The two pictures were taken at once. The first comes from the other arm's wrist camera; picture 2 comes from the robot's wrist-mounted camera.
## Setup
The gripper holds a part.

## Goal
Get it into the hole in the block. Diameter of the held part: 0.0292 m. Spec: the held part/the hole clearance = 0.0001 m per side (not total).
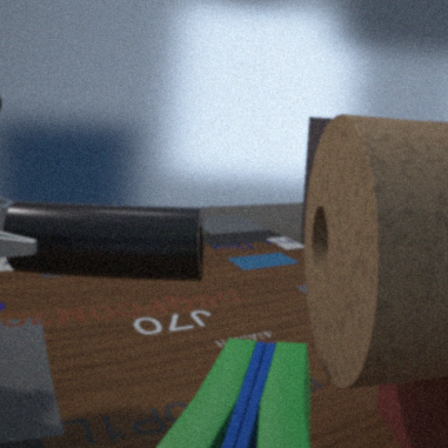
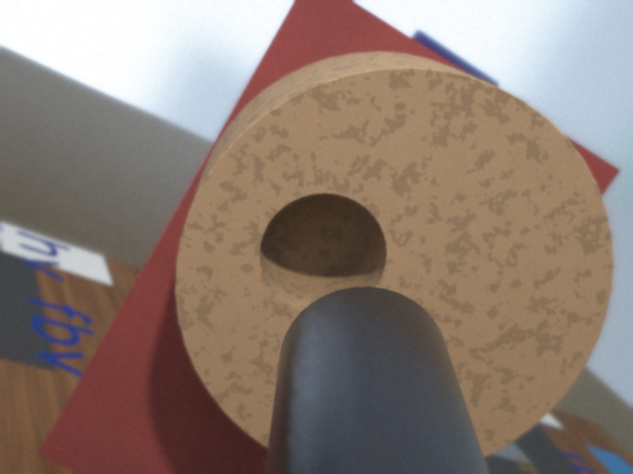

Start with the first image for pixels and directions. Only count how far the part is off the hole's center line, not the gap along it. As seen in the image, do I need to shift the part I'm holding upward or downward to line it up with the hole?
upward
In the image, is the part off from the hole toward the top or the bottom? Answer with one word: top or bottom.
bottom
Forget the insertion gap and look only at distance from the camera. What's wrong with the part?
Too close to the camera.
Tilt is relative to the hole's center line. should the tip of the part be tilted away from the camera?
yes
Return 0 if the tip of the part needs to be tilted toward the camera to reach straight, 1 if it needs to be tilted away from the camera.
1
